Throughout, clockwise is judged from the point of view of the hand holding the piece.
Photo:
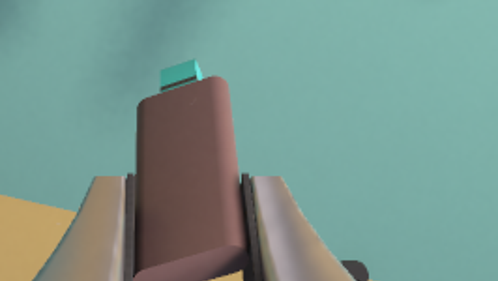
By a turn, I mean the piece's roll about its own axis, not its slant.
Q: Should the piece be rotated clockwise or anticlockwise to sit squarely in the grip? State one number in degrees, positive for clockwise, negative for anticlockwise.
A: 21.5

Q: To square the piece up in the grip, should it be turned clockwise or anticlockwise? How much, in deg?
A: clockwise, 21.5°
